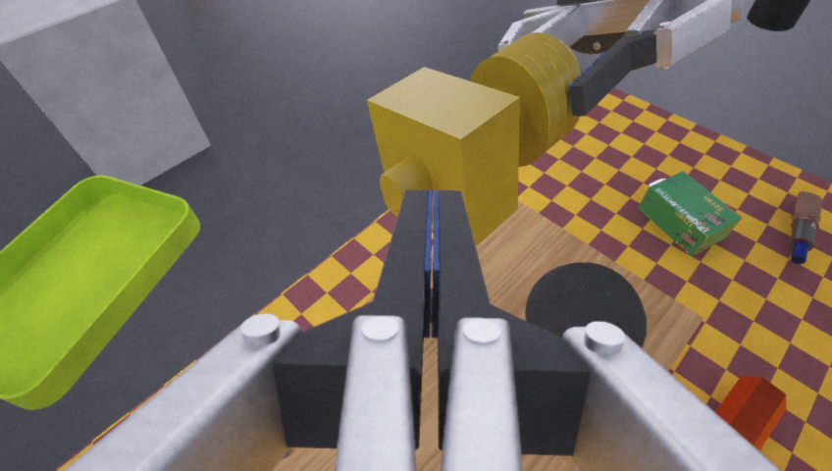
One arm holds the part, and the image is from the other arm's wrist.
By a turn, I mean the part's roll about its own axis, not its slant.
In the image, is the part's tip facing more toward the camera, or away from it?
toward
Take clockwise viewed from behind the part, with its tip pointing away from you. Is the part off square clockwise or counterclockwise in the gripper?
counterclockwise
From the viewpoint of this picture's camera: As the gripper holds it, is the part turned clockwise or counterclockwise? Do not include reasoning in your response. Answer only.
clockwise
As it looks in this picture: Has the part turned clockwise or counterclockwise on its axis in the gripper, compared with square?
clockwise
